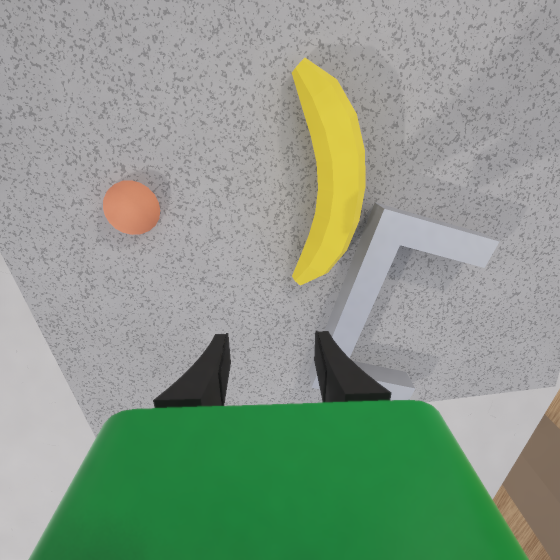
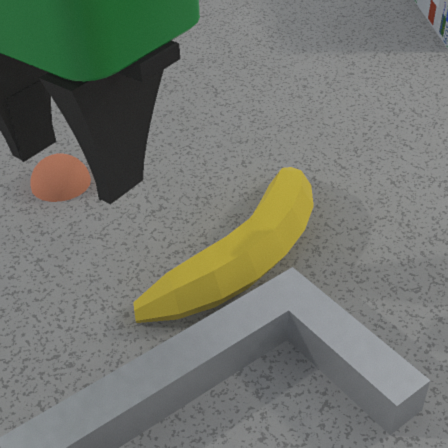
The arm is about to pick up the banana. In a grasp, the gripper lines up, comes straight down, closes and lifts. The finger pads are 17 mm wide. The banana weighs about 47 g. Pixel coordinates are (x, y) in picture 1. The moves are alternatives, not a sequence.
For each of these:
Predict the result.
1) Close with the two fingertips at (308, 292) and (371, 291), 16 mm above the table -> A finger hits the U-shaped solid steel part on the way in.
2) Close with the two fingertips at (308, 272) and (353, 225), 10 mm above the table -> A finger hits the banana on the way in.
